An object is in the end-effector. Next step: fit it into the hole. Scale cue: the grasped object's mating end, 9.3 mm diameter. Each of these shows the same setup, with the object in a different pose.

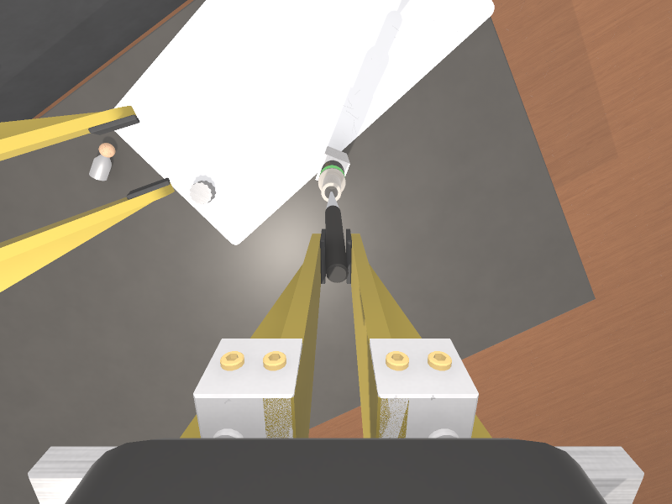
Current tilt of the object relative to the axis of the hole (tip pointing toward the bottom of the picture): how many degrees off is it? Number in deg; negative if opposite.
-7

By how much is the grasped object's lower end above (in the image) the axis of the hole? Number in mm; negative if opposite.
0
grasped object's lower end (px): (331, 192)
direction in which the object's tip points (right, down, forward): [-0.03, -0.46, 0.89]

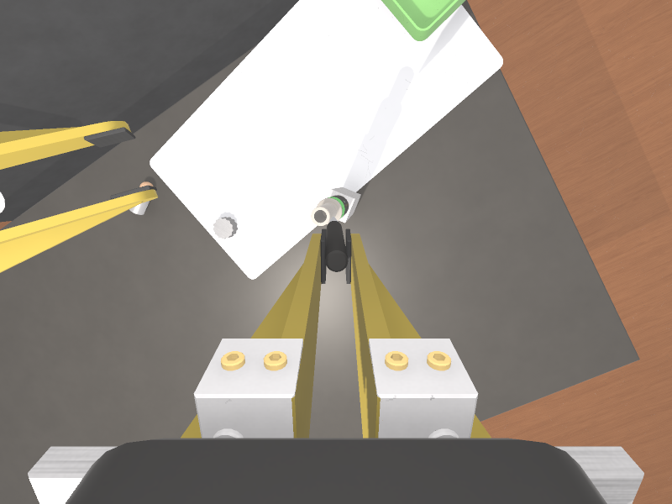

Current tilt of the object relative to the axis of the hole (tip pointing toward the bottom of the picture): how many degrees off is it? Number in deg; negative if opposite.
-3

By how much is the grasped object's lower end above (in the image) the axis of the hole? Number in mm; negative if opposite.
-1
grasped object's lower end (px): (333, 217)
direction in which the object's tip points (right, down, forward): [-0.02, -0.26, 0.97]

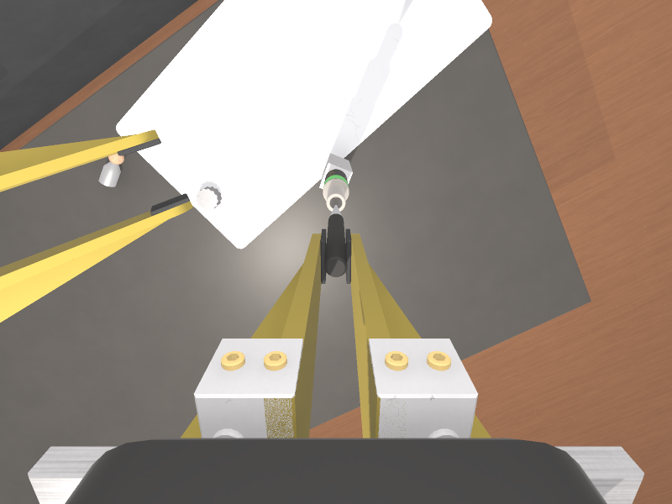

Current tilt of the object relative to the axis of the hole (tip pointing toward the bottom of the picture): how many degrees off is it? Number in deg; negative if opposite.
0

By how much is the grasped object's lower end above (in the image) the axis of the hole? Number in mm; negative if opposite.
0
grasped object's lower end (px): (336, 206)
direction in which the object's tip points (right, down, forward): [0.00, -0.35, 0.94]
